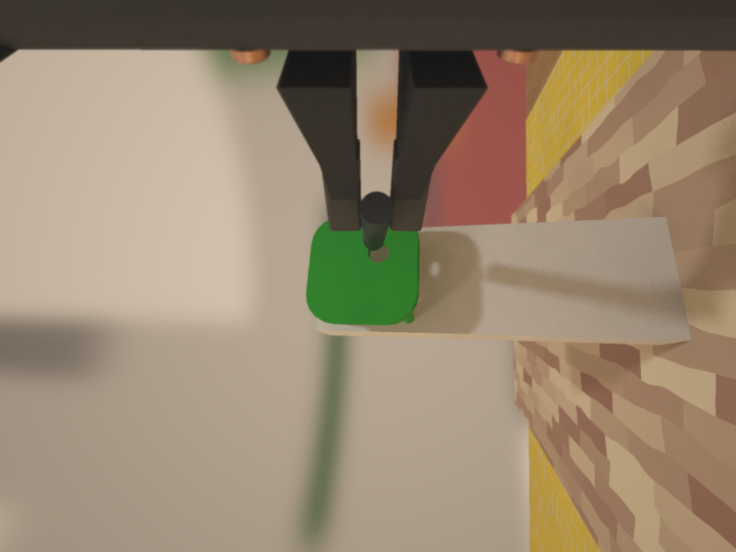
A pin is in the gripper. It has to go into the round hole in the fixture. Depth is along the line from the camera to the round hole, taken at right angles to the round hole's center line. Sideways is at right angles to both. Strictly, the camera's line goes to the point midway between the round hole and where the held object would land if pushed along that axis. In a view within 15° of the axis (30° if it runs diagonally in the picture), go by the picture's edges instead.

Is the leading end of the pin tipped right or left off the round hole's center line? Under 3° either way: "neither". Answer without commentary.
left
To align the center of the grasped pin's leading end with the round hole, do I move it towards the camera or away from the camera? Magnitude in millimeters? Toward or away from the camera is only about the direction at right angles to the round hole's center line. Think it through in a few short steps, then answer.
Leading end at (373, 240), round hole at (378, 252)
Gap along the axis ≈ 12.9 mm
Pushed straight in, it lands at (380, 252)
Its miss has a component of 0.8 px towards the camera
Scale that way ≈ 2.23 px/mm
Offset = 0.8 / 2.23 = 0.4 mm
=> 0.4 mm away
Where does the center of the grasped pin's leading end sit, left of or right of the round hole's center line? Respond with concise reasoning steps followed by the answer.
Leading end at (373, 240), round hole at (378, 252)
Gap along the axis ≈ 12.9 mm
Pushed straight in, it lands at (380, 252)
Its miss has a component of 1.6 px right
Scale that way ≈ 2.44 px/mm
Offset = 1.6 / 2.44 = 0.7 mm
=> right
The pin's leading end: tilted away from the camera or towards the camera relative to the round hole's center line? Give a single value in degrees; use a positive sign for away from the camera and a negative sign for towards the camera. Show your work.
Leading end at (373, 240)
30 mm back along its center line: (375, 224)
If it were straight, that would be at (352, 201)
The difference has a component of 28.2 px towards the camera
At about 3.01 px/mm, that's 28.2 / 3.01 = 9.4 mm
Its rear end leans asin(9.4 / 30) = 18° that way, so its leading end points away from the camera
=> 18
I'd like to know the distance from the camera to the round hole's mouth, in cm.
14.0 cm
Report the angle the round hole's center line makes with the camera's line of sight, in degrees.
24
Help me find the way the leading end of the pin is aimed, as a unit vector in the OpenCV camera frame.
[0.00, 0.05, 1.00]
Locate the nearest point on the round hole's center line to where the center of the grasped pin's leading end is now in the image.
(371, 240)
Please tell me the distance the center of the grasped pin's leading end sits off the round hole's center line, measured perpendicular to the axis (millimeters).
0.7
